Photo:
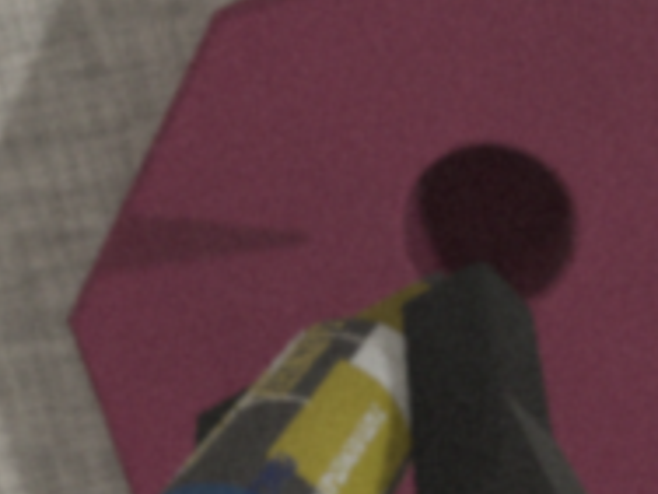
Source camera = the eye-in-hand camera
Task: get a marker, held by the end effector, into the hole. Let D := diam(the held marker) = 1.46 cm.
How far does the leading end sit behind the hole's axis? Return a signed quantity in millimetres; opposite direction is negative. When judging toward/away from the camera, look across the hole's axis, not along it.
2.4
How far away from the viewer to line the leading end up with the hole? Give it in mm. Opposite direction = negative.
-2.4
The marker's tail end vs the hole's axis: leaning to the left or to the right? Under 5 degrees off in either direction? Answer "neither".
left
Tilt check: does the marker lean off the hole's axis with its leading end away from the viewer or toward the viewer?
toward
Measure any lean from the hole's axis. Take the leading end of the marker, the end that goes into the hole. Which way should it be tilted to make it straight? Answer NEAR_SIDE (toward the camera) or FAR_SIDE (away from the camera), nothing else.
FAR_SIDE
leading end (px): (439, 277)
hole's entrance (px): (486, 229)
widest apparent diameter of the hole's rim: 172 px
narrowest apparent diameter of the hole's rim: 165 px
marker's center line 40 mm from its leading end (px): (333, 426)
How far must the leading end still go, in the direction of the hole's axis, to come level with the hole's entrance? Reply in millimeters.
Hard to tell from nearly end-on: probably 2 to 20 mm. A side view would help.
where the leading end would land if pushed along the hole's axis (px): (449, 240)
